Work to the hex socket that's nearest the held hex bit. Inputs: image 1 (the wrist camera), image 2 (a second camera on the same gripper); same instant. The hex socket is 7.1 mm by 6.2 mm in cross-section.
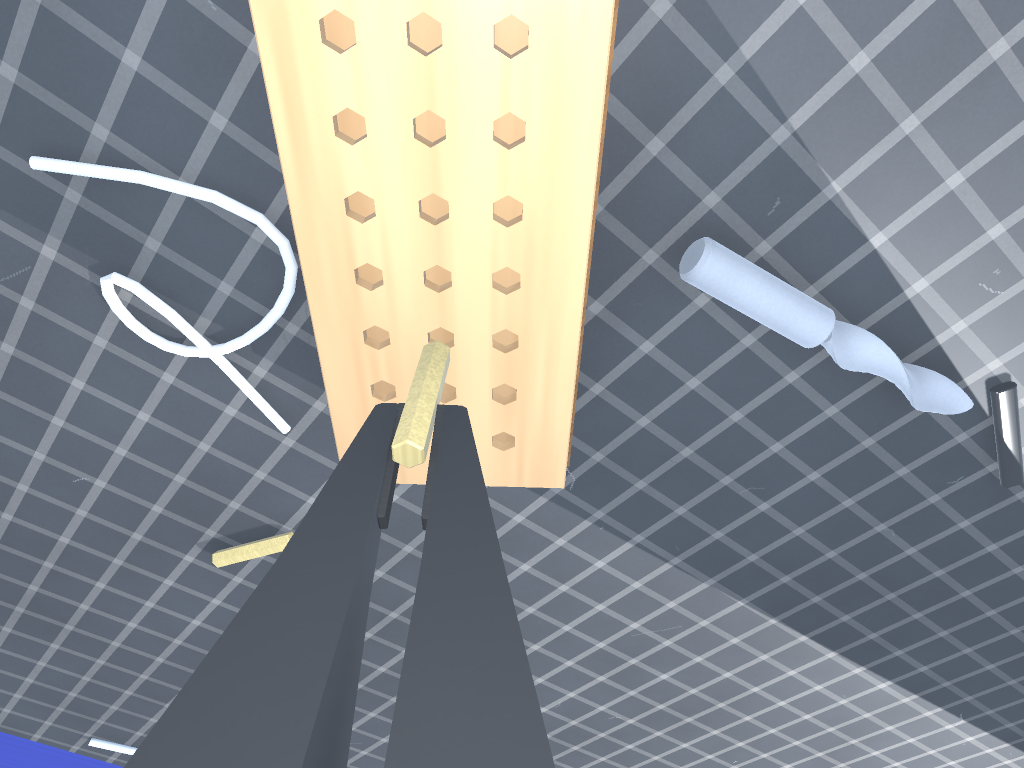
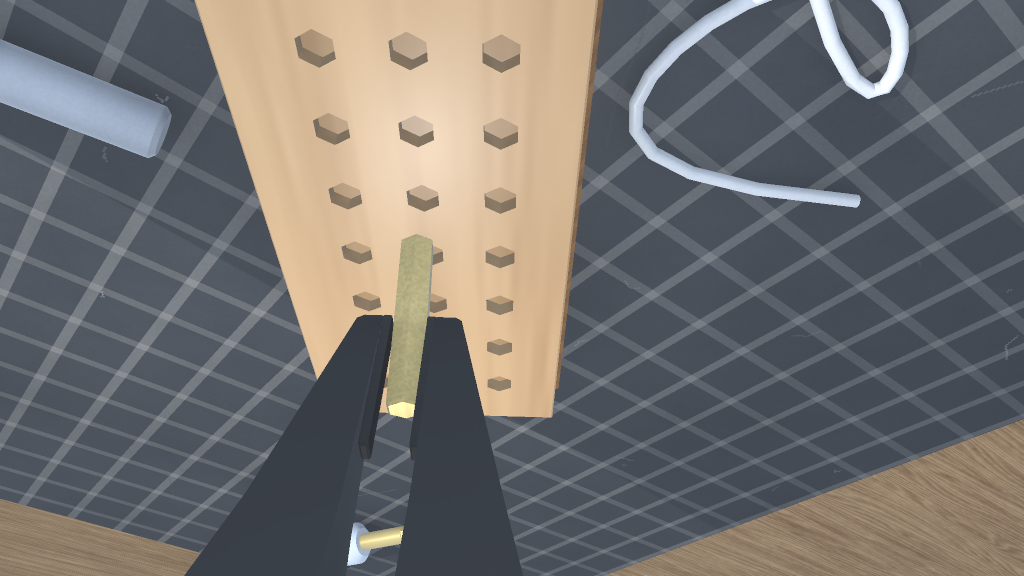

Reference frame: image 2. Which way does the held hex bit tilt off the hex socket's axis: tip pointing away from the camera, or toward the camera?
toward
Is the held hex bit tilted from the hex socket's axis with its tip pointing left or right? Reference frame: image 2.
left
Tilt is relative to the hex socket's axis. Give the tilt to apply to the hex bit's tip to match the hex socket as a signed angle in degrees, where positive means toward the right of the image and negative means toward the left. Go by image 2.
+3°
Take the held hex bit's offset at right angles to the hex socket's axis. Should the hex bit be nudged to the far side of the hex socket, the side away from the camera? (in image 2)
No
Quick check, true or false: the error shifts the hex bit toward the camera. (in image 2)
False
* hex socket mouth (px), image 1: x=441, y=339
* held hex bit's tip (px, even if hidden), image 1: x=437, y=352
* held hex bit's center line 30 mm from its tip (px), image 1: x=413, y=436
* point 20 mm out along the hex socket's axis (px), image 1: x=431, y=392
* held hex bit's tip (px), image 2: x=417, y=243
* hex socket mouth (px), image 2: x=422, y=198
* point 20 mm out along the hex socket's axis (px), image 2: x=411, y=274
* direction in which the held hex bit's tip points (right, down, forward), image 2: [-0.01, -0.81, 0.59]
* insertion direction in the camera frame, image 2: [0.02, -0.76, 0.65]
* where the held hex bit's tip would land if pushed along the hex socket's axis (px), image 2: x=422, y=210
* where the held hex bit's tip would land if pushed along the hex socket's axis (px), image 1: x=441, y=328
